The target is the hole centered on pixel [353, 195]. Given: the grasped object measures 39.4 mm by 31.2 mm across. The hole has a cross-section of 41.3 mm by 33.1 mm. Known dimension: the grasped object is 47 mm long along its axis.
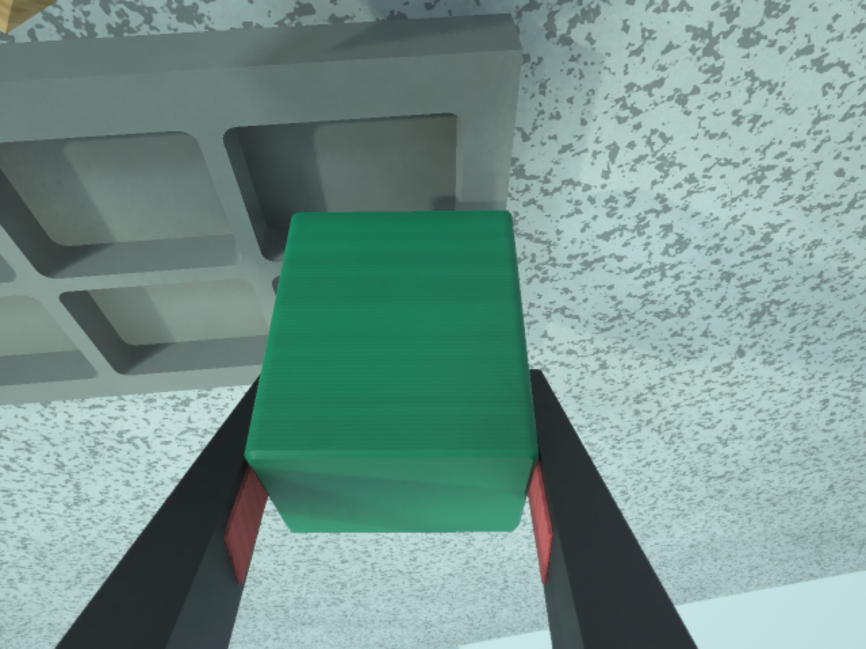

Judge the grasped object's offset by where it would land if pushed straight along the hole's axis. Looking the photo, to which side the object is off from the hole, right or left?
Right
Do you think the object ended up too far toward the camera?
No
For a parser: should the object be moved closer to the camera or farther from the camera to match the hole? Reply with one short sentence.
It should be moved closer to the camera.
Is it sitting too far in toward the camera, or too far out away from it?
Too far out away from it
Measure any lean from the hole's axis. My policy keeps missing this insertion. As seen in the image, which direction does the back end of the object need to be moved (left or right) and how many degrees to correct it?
Right, 5 degrees
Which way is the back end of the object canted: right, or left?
It's canted left.
